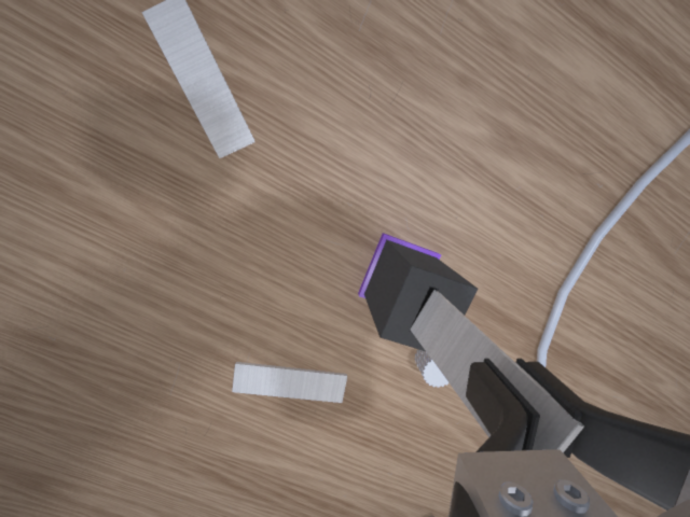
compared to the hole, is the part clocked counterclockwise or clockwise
clockwise

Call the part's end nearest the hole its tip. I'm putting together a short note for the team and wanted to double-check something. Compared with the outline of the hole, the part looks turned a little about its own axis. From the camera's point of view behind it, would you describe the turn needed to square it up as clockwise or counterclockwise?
Counterclockwise

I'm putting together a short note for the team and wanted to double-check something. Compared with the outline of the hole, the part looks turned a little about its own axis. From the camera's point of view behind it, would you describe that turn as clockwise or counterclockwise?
Clockwise

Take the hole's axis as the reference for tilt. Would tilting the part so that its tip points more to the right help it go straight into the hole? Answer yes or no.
yes

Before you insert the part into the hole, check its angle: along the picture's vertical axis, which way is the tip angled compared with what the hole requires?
Up

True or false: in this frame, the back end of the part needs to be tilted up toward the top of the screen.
True

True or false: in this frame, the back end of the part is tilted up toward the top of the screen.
False

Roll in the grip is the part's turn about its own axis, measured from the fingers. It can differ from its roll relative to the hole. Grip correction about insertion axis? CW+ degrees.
-25°

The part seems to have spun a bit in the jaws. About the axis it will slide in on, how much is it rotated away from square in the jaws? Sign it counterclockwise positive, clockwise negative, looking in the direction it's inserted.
-25°
